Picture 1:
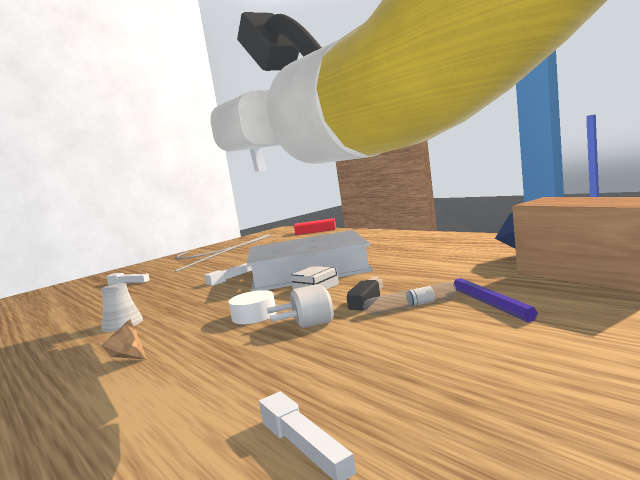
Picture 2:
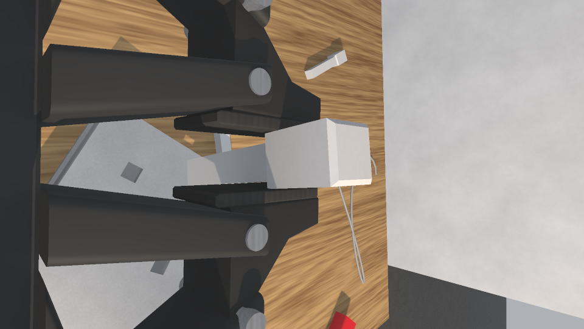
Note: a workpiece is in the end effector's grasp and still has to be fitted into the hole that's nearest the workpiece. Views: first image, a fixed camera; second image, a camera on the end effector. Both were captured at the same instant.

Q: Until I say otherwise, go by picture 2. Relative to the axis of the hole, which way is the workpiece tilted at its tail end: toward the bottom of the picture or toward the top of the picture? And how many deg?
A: 5 degrees up
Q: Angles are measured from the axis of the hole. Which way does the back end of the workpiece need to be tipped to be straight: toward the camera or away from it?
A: The back end needs to be tipped away from the camera.
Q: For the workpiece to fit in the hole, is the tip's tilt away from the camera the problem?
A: Yes
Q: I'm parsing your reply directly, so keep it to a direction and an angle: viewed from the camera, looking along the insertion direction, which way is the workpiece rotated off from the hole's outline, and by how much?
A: counterclockwise 28°
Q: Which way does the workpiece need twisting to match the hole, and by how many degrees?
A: Clockwise, 28°
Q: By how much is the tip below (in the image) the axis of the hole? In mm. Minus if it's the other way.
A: -2.7
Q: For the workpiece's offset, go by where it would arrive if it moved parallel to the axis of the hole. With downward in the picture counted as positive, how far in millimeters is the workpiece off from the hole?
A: -2.7 mm
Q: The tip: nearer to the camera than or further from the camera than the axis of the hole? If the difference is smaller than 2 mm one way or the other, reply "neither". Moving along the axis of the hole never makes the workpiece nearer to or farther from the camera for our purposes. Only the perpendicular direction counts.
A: Nearer
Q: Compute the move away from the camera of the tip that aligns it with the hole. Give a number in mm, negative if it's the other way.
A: +6.7
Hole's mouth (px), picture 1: (275, 253)
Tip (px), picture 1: (260, 170)
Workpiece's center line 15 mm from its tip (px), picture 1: (257, 154)
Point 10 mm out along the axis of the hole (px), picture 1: (273, 243)
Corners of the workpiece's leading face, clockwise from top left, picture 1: (255, 171), (262, 169), (266, 169), (259, 171)
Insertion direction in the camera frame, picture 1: [0.15, 0.97, 0.18]
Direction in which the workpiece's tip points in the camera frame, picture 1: [0.20, 0.94, 0.28]
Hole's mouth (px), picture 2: (132, 172)
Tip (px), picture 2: (199, 172)
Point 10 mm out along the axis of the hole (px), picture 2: (138, 173)
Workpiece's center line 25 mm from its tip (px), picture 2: (242, 167)
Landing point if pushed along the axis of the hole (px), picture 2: (118, 165)
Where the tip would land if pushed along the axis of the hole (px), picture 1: (275, 255)
